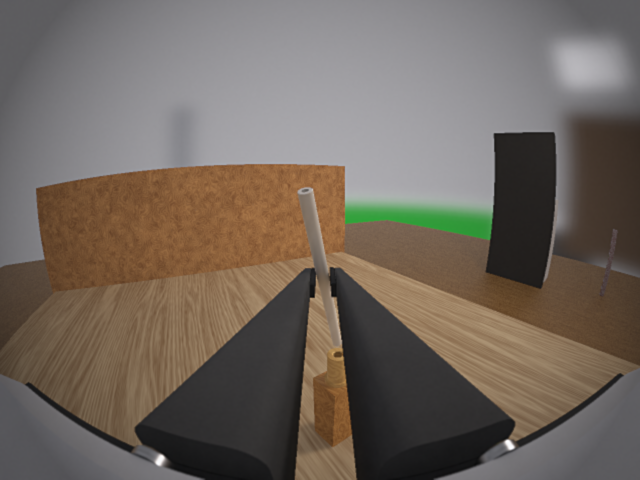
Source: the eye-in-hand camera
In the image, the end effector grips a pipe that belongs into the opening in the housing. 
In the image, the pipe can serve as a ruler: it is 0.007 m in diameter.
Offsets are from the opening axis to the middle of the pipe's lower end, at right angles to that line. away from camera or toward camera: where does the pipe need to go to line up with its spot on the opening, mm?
toward camera, 4.1 mm
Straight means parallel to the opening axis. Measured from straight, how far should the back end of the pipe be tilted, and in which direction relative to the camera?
24.3°, away from the camera
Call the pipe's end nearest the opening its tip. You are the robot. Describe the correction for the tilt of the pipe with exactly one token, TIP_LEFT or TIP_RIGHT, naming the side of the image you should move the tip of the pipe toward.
TIP_LEFT
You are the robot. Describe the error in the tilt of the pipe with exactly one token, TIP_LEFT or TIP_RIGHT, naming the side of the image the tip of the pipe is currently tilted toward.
TIP_RIGHT
